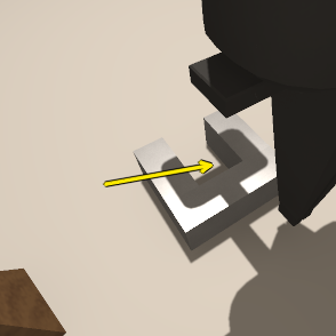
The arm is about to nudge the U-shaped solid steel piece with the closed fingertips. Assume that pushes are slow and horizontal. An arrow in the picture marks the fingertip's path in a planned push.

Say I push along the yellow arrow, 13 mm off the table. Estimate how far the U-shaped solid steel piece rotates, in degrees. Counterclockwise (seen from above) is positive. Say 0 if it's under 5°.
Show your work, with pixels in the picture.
The push goes from (105, 184) to (210, 165).
In the picture, it goes mostly right.
The center of mass is at (215, 176).
The push's line passes above the center of mass.
Pushing right, above the center of mass, turns it clockwise.
Answer: -13
